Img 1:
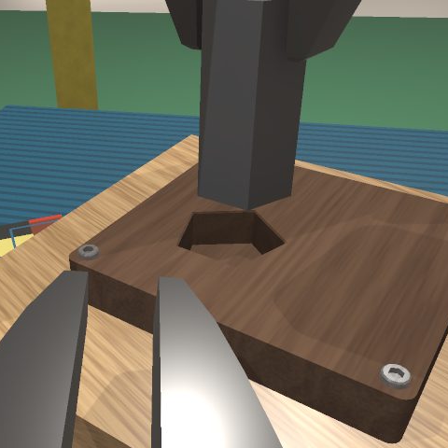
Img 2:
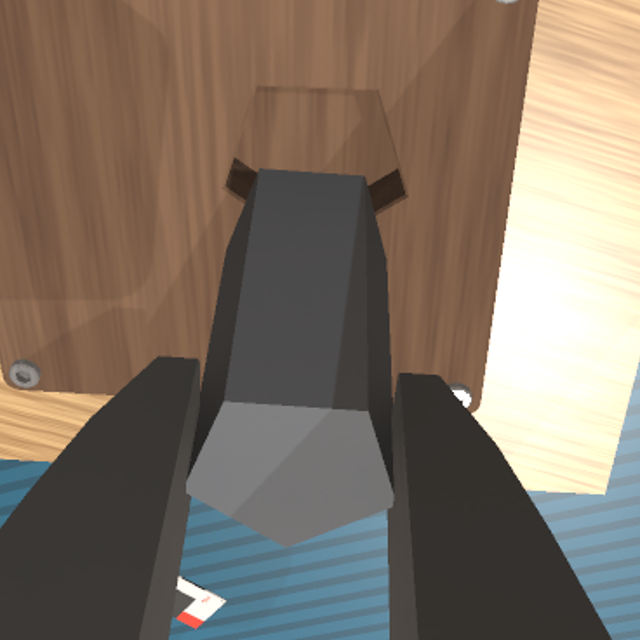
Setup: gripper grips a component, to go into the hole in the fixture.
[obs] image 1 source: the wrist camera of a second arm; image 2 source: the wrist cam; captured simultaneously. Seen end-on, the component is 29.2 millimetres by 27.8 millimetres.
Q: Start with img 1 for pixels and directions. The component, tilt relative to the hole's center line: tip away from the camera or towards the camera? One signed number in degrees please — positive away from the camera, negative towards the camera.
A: -4

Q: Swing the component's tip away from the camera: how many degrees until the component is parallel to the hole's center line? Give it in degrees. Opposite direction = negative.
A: 4

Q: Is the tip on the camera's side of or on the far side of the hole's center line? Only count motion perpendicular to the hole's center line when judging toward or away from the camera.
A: far side

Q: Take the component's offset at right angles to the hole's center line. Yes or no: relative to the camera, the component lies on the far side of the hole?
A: Yes

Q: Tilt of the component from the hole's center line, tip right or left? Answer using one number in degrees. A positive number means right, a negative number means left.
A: 0

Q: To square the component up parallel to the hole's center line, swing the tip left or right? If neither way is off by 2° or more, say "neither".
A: neither

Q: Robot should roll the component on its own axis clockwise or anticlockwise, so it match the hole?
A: anticlockwise

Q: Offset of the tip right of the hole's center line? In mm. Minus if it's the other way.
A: 3.3

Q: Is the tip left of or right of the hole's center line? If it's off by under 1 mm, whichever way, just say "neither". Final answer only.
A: right

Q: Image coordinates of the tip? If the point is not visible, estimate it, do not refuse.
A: (242, 189)

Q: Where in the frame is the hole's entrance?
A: (229, 234)

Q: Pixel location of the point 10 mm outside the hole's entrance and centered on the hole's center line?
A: (230, 207)

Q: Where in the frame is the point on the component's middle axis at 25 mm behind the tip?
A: (247, 113)

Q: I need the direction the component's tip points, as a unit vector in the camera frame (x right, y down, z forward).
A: [0.03, 0.87, 0.50]

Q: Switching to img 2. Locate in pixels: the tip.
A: (308, 232)

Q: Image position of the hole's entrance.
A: (315, 164)

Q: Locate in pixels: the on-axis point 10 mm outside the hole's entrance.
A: (311, 189)

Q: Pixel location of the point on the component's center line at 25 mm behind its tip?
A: (302, 319)

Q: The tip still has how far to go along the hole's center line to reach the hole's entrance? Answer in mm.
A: 13.3 mm

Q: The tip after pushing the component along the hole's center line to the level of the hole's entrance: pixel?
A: (313, 198)

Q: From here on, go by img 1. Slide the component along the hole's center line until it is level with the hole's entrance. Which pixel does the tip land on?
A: (239, 225)
